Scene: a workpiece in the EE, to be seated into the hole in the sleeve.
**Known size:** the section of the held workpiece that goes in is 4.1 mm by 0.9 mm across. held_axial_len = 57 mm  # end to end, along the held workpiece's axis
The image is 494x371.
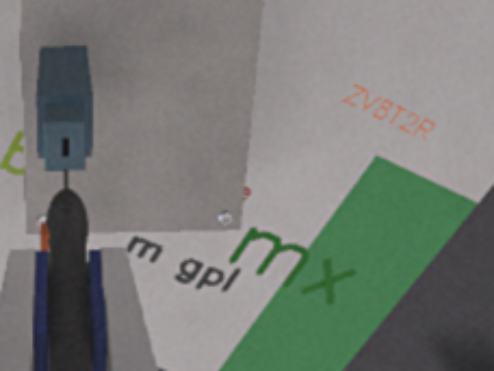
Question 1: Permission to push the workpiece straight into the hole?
Yes. It's lined up and straight, so guide it straight in.
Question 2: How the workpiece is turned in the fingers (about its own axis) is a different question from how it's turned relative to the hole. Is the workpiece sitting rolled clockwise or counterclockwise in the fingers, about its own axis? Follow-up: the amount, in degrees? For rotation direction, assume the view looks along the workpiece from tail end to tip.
Can't tell exactly from this view: probably between 4.0° clockwise and 28.0° counterclockwise. A closer look or another angle would help.
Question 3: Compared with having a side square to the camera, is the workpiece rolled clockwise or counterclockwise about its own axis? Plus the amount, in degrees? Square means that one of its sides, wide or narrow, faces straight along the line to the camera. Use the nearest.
Hard to tell from this view: somewhere between 12.0° clockwise and 20.0° counterclockwise. I'd look again from closer, or from another side.
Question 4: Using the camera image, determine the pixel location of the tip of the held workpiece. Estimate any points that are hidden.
(65, 177)
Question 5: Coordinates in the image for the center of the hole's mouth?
(65, 147)
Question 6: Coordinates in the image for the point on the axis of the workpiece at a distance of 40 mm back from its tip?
(69, 340)
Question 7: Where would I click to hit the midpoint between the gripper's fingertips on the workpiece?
(68, 282)
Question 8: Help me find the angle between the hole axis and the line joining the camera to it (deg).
30.5°
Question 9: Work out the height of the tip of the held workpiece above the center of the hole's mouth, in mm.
11.6 mm
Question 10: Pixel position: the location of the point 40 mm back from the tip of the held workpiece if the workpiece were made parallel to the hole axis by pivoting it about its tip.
(69, 340)
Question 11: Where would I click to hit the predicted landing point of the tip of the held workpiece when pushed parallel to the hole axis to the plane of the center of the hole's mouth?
(65, 147)
